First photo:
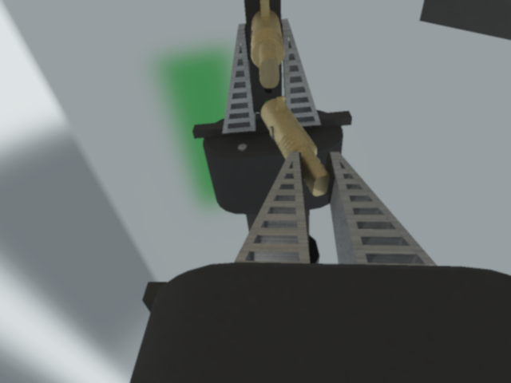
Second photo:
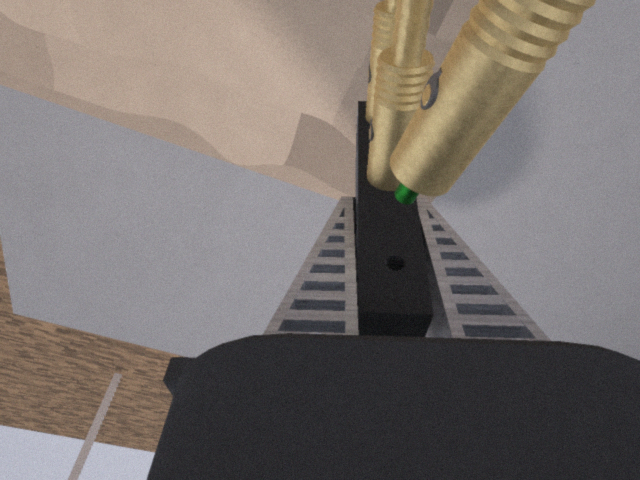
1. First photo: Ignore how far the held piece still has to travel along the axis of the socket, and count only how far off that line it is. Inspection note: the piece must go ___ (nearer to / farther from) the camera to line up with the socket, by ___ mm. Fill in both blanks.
Farther from, 2.7 mm
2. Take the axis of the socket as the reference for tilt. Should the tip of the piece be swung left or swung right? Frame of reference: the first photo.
It should be swung right.
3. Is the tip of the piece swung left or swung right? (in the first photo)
It's swung left.
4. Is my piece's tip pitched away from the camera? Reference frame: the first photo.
No.
